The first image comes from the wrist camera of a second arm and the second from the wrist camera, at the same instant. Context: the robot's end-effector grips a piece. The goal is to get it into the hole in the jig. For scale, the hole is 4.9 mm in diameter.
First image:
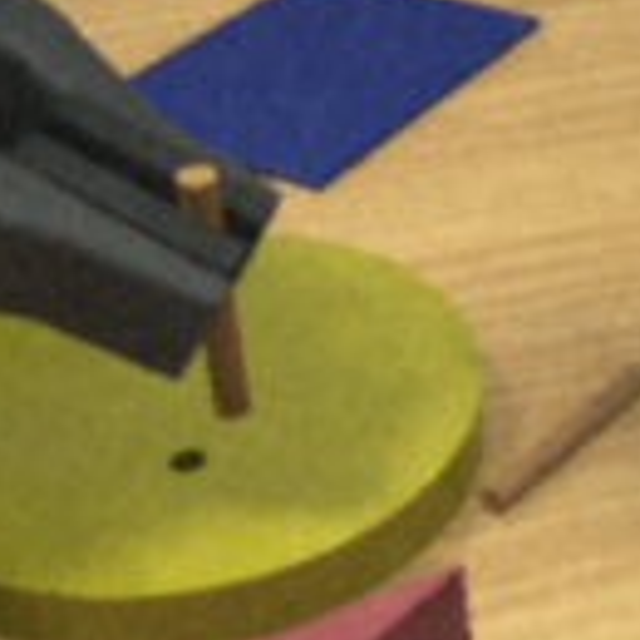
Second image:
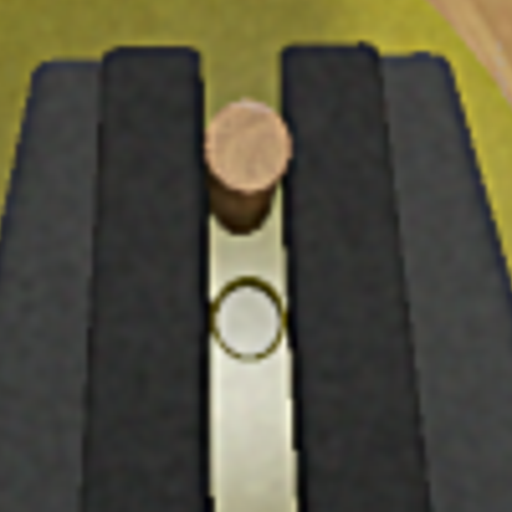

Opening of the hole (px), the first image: (186, 459)
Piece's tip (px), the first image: (232, 408)
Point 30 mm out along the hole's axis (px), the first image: (153, 268)
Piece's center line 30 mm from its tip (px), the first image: (201, 210)
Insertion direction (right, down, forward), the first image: [-0.02, 0.83, 0.55]
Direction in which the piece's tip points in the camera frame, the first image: [-0.02, 0.83, 0.56]
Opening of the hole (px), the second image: (248, 318)
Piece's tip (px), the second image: (240, 201)
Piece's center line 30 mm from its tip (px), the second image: (246, 154)
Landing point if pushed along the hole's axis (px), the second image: (240, 211)
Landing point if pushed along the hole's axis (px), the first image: (241, 462)

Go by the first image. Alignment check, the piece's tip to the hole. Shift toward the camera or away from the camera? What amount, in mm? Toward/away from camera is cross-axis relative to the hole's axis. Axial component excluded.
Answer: Away, 2.7 mm

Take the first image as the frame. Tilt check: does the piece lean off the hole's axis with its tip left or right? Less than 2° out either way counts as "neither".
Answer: neither

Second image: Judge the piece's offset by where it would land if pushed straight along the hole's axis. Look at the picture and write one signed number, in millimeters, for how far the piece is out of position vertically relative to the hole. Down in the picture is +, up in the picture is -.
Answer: -7.3 mm

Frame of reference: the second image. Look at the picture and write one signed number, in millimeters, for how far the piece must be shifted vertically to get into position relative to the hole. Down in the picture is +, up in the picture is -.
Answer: +7.3 mm
